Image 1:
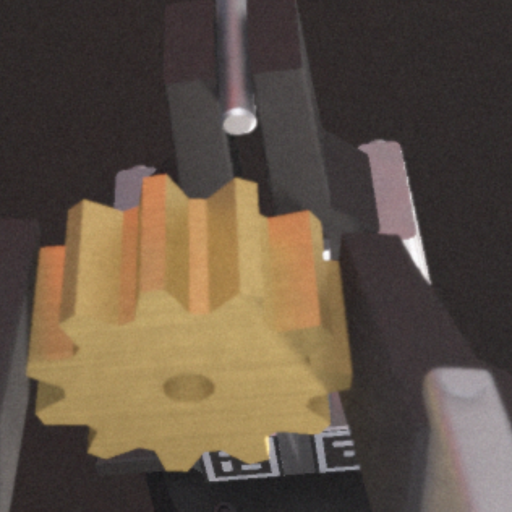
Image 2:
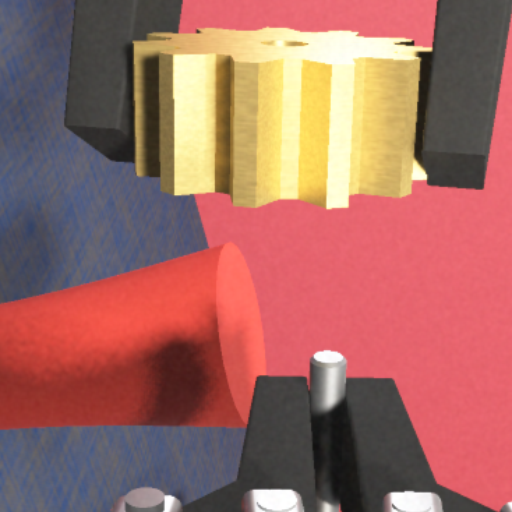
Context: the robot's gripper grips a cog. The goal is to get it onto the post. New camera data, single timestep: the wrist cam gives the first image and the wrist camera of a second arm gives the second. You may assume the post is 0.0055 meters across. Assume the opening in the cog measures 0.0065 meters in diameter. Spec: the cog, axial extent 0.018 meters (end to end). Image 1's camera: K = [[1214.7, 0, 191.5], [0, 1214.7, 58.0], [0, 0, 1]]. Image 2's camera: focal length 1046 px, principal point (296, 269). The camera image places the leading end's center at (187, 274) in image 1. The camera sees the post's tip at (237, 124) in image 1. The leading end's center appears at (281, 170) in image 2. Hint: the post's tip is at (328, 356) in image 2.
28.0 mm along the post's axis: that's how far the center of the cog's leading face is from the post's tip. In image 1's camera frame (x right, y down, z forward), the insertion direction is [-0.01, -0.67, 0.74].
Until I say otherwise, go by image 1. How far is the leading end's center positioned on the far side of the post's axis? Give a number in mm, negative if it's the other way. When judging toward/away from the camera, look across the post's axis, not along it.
0.2
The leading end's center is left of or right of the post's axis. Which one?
left
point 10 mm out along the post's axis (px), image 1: (240, 173)
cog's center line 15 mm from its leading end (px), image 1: (188, 370)
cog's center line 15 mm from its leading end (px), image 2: (284, 62)
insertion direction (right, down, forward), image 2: [-0.03, 0.95, 0.32]
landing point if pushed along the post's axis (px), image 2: (276, 353)
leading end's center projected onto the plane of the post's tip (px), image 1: (187, 126)
